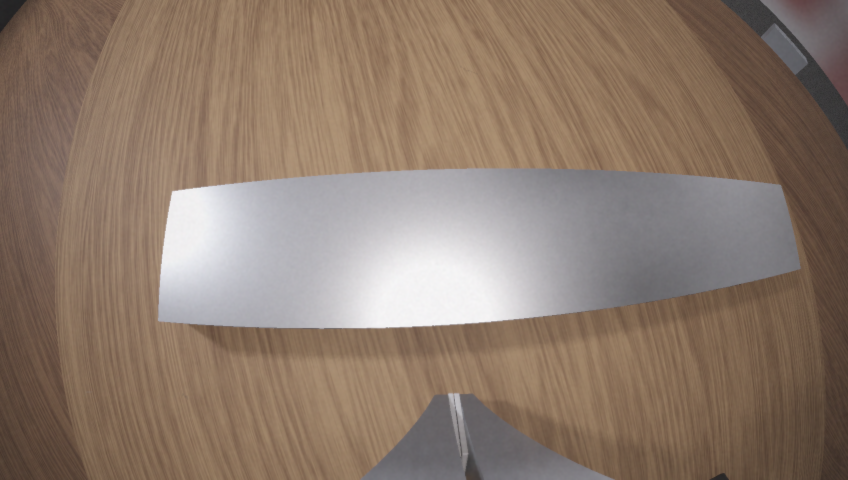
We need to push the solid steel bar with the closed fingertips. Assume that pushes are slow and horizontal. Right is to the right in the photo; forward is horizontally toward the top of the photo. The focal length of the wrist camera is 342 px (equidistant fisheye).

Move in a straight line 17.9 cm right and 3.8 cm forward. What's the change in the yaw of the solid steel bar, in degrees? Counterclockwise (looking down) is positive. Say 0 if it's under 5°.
0
